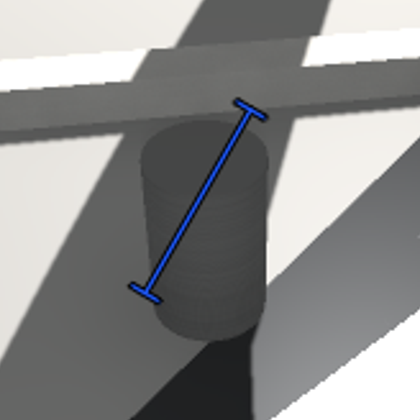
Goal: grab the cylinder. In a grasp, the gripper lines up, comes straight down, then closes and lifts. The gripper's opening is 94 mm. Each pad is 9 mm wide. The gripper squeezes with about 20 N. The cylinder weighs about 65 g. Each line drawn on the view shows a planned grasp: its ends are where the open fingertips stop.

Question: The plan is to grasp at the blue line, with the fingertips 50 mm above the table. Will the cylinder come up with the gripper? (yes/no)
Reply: yes
